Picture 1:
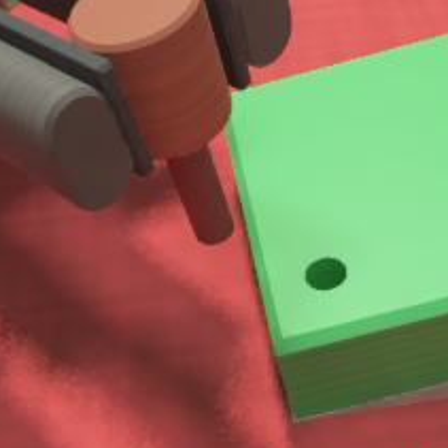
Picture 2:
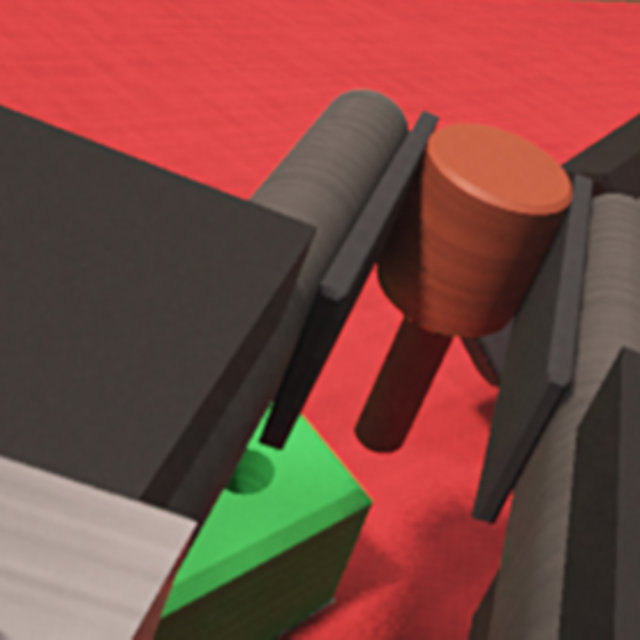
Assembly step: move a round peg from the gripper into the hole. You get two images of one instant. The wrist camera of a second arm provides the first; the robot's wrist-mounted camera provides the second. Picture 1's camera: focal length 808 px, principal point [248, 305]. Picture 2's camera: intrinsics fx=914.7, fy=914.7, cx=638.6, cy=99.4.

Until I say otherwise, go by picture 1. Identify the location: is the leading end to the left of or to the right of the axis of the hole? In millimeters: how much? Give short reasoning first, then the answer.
Leading end at [214, 229], hole at [325, 273]
Gap along the axis ≈ 16.7 mm
Pushed straight in, it lands at [241, 309]
Its miss has a component of 90.2 px left
Scale that way ≈ 6.97 px/mm
Offset = 90.2 / 6.97 = 12.9 mm
Final answer: left, 12.9 mm
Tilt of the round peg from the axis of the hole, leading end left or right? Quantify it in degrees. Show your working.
Leading end at [214, 229]
30 mm back along its center line: [140, 27]
If it were straight, that would be at [144, 21]
The difference has a component of 4.5 px left
At about 10.11 px/mm, that's 4.5 / 10.11 = 0.4 mm
Its rear end leans asin(0.4 / 30) = 1° that way, so its leading end points right
Final answer: right, 1 degree
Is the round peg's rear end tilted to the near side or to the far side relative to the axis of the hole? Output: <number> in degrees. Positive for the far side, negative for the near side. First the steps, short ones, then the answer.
If it were straight, the round peg would be seen about 46° from end-on
It's seen about 44° from end-on
Its rear end leans 46 - 44 = 2° to the near side, so its leading end points to the far side
Final answer: -2
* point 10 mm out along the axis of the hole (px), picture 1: [316, 226]
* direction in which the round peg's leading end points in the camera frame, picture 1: [0.21, 0.59, 0.78]
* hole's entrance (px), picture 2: [245, 471]
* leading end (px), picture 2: [380, 433]
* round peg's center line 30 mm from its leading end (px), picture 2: [492, 187]
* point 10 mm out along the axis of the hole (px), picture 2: [268, 404]
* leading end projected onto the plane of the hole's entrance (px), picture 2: [332, 547]
